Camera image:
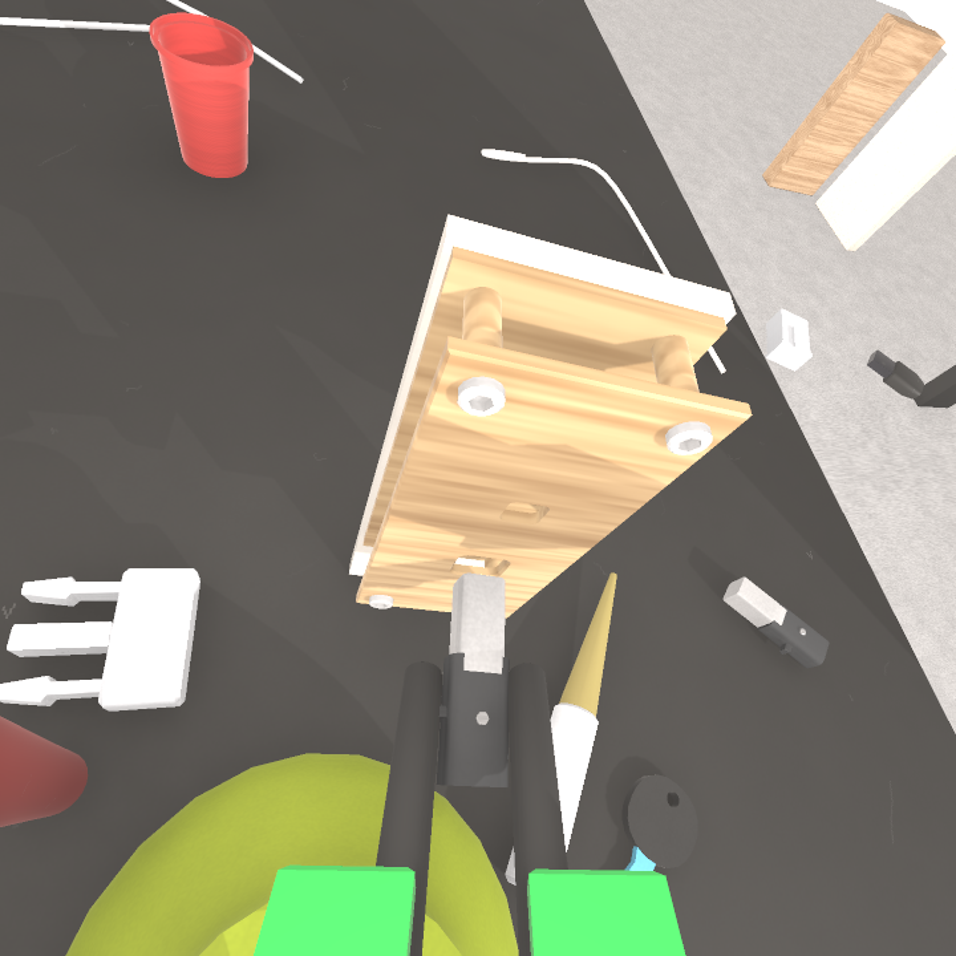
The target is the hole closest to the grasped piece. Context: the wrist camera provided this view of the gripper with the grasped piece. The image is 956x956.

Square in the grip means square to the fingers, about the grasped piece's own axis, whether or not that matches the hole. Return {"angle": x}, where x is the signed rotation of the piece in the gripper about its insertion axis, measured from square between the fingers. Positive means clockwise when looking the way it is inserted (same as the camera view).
{"angle": 18}
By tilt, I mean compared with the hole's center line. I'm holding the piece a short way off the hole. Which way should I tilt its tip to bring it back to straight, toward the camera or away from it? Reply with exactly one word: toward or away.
away
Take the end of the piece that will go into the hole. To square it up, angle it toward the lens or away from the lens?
Away from the lens
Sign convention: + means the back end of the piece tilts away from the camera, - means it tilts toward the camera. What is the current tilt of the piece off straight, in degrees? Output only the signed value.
+2
